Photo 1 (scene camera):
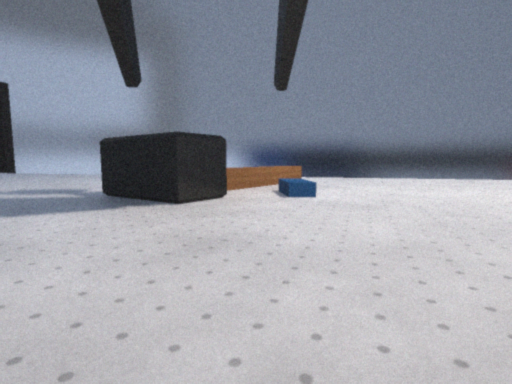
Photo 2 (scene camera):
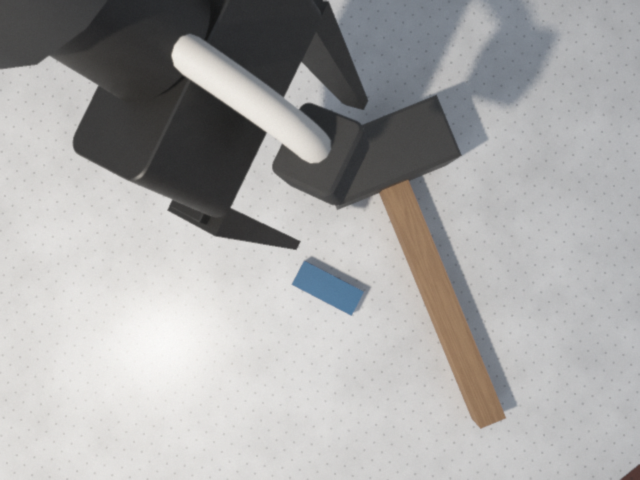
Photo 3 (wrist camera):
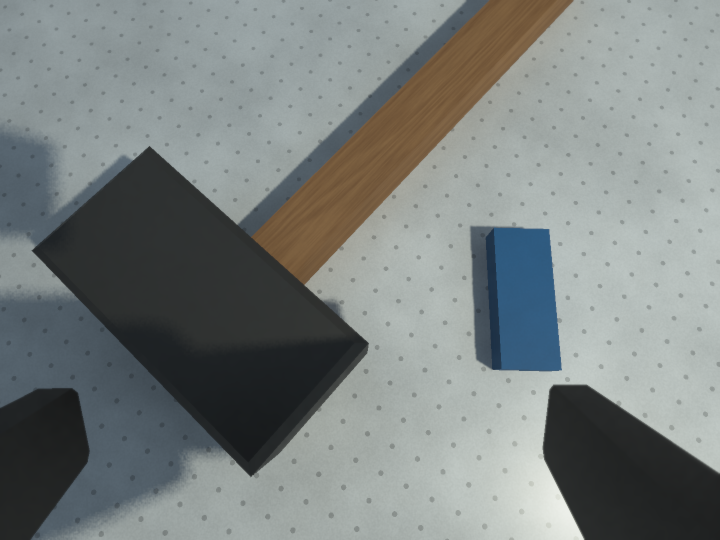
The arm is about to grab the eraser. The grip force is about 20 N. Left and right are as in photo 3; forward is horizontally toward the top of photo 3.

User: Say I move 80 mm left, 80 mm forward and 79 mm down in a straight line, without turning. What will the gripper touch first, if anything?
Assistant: The mallet
